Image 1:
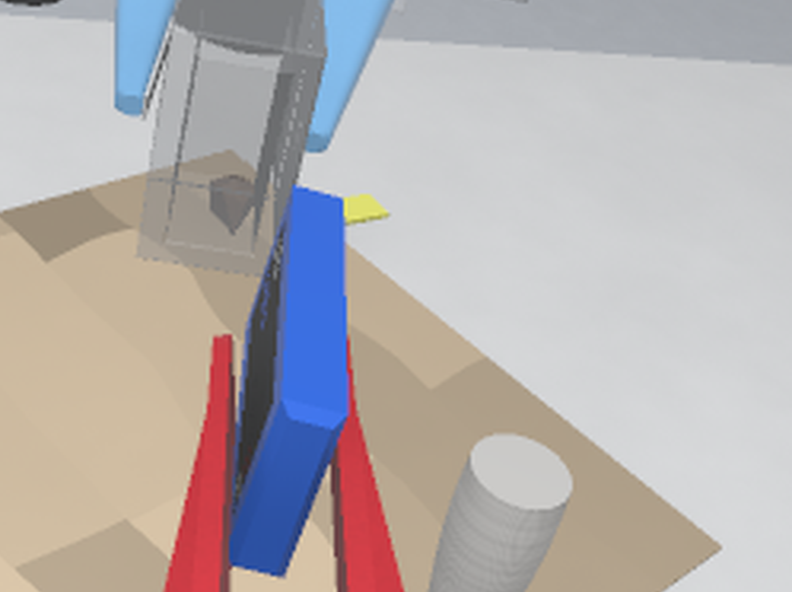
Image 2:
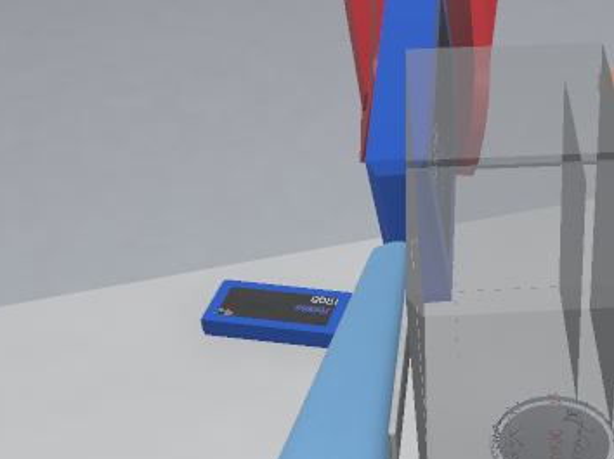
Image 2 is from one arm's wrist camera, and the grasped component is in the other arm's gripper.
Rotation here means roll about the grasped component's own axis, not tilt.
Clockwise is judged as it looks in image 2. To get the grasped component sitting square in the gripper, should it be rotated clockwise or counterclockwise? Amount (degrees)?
Clockwise, 17°
